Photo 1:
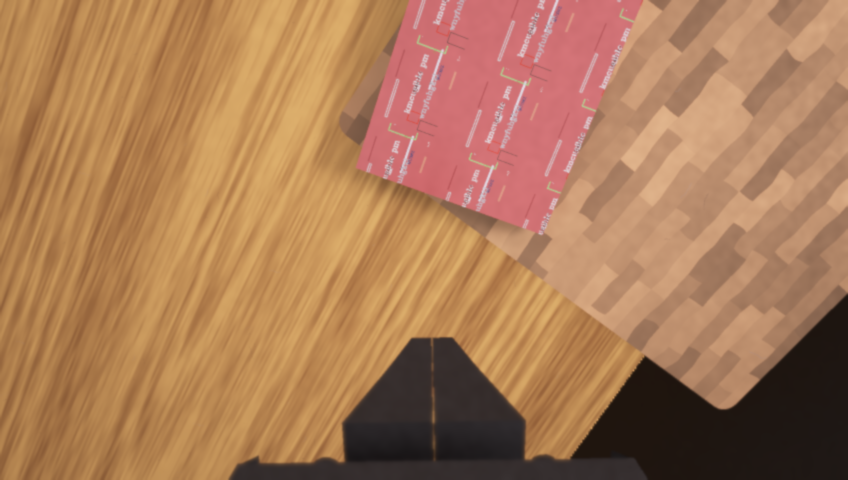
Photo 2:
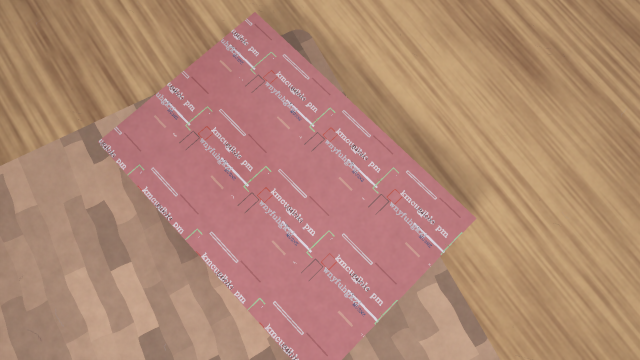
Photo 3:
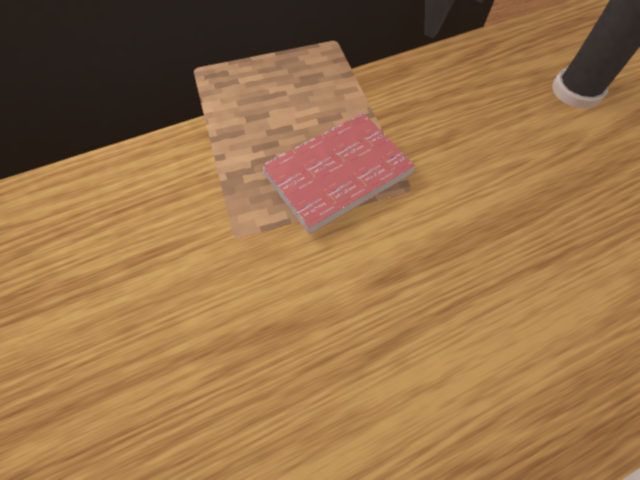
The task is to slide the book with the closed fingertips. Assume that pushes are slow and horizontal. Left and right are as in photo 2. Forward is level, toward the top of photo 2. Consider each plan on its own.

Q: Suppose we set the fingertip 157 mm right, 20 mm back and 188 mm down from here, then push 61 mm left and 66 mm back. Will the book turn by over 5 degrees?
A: No.

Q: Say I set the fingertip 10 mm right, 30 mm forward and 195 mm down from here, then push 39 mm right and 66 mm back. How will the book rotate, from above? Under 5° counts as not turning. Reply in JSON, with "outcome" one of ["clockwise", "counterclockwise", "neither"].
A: {"outcome": "neither"}

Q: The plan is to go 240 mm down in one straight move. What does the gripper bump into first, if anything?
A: The table

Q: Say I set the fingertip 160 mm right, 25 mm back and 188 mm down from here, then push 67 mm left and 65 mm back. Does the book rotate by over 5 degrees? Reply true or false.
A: false

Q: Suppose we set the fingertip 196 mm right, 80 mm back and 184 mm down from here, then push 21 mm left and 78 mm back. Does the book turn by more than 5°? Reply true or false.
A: true

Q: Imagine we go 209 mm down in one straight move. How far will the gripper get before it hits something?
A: About 201 mm
